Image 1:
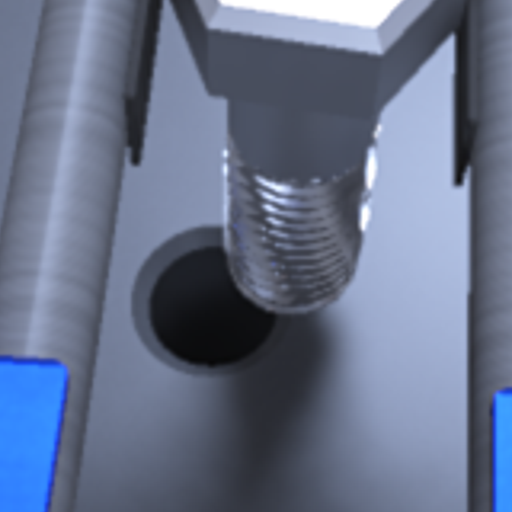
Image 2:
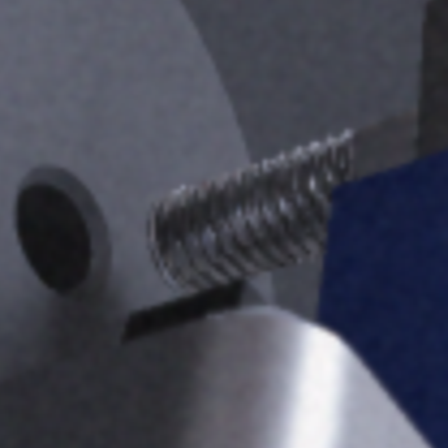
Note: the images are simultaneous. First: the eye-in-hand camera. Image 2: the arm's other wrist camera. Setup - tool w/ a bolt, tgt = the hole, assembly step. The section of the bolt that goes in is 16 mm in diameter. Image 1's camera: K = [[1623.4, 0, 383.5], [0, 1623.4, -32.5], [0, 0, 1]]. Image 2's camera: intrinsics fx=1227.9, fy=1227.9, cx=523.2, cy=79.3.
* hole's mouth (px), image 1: (213, 298)
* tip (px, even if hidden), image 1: (292, 254)
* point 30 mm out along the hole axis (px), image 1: (198, 182)
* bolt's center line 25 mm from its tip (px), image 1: (300, 150)
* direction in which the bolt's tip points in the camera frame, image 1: [-0.08, 0.58, 0.81]
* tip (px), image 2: (176, 245)
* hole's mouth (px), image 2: (65, 232)
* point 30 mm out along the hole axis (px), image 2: (244, 163)
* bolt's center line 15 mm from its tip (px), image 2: (267, 216)
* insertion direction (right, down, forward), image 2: [-0.91, 0.34, 0.24]
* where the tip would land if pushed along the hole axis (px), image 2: (109, 270)
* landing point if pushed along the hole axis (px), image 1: (294, 297)
